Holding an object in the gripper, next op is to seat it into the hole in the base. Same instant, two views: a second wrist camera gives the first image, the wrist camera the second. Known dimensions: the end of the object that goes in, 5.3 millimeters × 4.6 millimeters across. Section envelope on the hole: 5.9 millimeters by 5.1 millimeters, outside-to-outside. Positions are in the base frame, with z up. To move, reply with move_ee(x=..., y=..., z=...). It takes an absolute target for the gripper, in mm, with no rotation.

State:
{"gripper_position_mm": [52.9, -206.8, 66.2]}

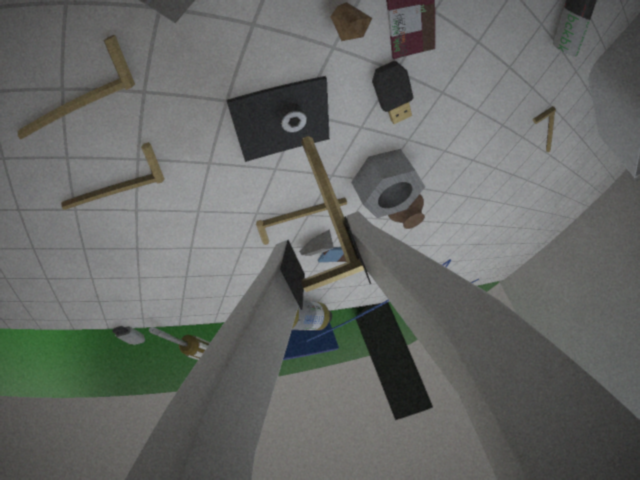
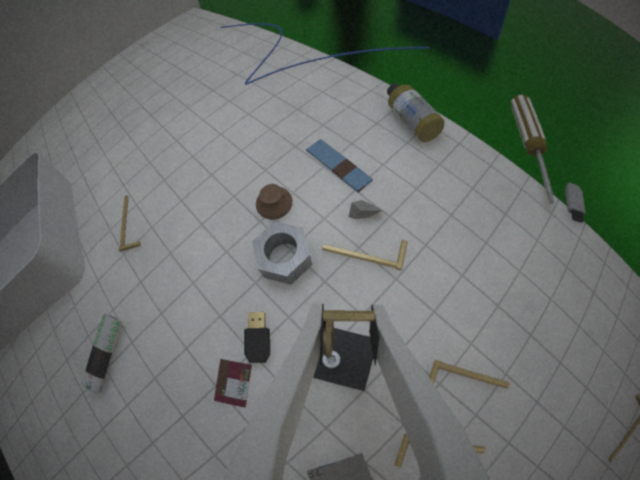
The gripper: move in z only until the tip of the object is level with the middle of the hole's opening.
move_ee(x=52.9, y=-206.8, z=54.1)

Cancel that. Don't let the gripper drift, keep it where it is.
move_ee(x=52.9, y=-206.8, z=66.2)
